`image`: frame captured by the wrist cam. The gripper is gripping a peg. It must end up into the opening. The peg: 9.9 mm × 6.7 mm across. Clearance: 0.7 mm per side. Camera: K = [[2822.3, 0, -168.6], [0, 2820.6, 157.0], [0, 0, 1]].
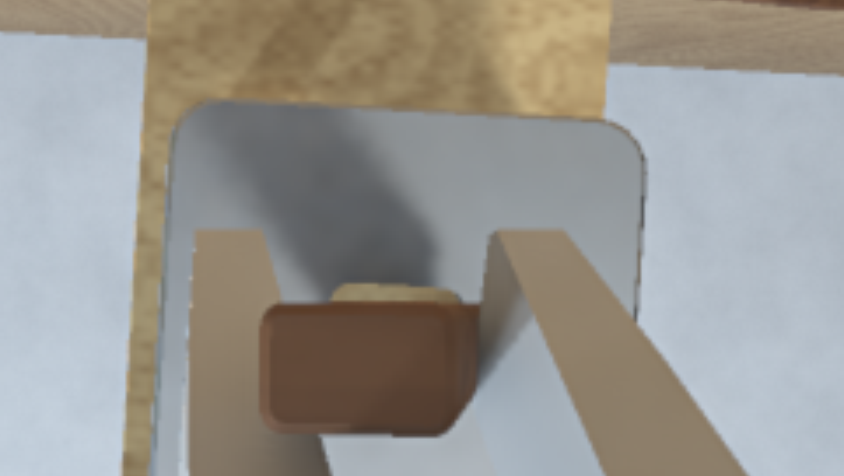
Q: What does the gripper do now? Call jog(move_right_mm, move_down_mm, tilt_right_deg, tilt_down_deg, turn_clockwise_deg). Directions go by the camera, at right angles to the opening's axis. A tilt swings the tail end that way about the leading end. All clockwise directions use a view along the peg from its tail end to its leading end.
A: jog(-1.6, -0.1, 9, 4, 3)

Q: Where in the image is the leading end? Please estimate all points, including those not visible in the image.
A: [426, 343]

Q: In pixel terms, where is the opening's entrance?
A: [396, 333]

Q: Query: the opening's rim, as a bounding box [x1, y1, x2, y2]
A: [325, 281, 467, 385]

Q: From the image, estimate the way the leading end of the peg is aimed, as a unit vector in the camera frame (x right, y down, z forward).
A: [0.24, 0.05, 0.97]

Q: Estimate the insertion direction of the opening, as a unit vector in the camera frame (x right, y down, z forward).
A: [0.09, -0.02, 1.00]

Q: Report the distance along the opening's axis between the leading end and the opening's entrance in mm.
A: Unclear when looking along the axis: roughly 0 to 21 mm. A look from the side would settle it.

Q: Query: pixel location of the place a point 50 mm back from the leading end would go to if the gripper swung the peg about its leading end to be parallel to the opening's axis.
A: [524, 410]
